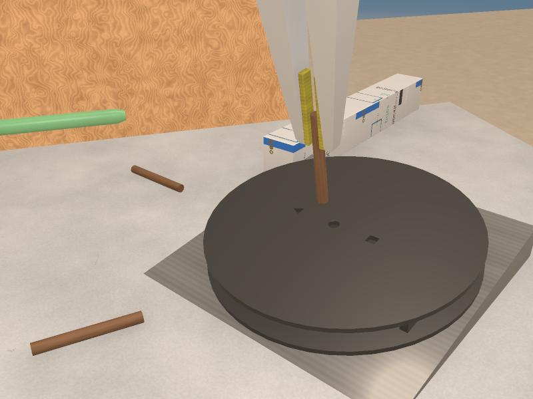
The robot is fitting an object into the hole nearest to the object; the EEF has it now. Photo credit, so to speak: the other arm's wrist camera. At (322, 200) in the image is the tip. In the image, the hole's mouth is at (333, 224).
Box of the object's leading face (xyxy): [317, 197, 328, 203]
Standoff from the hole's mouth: 10.4 mm
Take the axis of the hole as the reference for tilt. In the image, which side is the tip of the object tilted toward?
Right
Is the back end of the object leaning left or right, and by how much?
Left, 1.6°
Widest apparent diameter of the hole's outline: 12 px
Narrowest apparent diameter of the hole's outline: 7 px
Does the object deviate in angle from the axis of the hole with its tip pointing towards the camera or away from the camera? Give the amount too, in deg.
Away, 1.4 degrees
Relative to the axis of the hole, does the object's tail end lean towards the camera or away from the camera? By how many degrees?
Towards, 1.4 degrees
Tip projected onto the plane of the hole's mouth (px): (323, 222)
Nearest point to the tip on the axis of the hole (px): (333, 202)
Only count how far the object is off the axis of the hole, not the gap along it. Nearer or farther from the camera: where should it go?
nearer
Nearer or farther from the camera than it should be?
farther
